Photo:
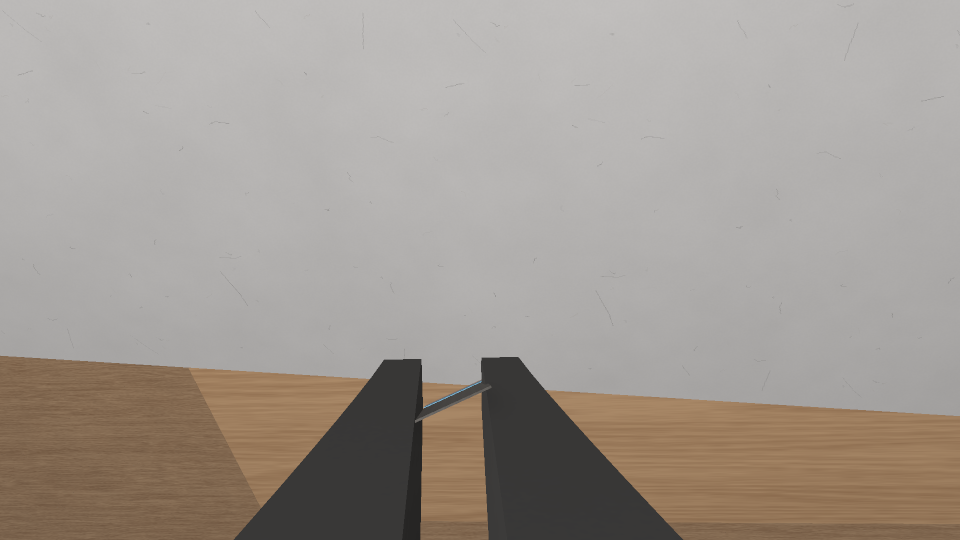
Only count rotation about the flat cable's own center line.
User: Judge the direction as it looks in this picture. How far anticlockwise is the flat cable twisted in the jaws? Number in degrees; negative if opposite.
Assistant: 23
